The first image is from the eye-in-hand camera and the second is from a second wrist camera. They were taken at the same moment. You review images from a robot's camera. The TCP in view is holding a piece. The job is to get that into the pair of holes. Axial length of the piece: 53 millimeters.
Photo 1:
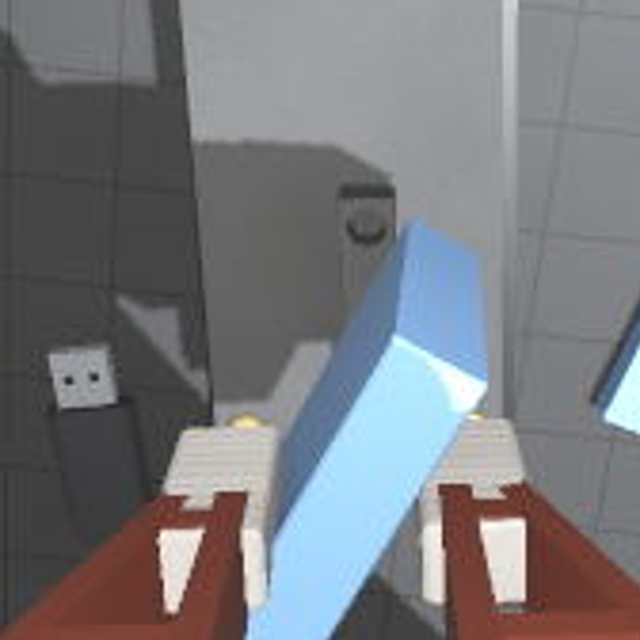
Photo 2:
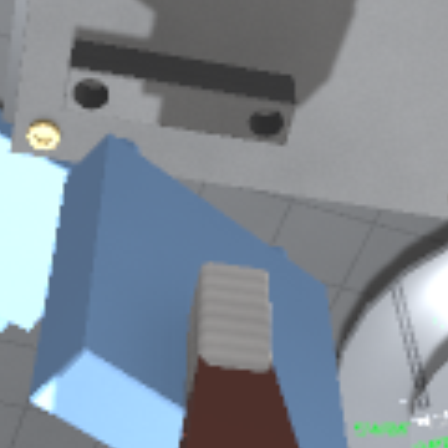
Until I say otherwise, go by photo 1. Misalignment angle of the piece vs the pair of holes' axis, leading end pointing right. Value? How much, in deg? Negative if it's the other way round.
2

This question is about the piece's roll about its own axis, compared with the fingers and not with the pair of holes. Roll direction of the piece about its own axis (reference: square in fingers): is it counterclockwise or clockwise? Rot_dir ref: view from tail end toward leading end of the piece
clockwise

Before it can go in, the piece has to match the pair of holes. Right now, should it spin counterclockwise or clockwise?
counterclockwise

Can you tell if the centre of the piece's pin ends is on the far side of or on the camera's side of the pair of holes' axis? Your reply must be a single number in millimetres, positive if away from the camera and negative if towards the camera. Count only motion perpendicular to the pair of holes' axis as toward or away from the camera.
-4

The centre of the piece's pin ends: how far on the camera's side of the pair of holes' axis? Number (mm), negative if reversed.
4
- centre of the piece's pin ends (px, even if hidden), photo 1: [368, 353]
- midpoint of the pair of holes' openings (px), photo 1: [370, 321]
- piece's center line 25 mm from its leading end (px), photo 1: [354, 425]
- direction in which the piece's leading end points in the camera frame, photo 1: [0.06, -0.35, 0.93]
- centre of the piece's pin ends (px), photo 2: [200, 204]
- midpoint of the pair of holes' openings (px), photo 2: [179, 108]
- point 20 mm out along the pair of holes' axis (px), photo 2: [176, 176]
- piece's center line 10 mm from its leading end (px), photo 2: [200, 243]
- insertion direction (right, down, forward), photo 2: [-0.08, -0.56, 0.83]
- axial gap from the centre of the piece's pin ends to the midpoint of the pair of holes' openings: 26 mm
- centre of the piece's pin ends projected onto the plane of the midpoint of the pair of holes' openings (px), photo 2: [202, 114]
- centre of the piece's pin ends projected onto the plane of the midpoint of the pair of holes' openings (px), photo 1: [372, 297]
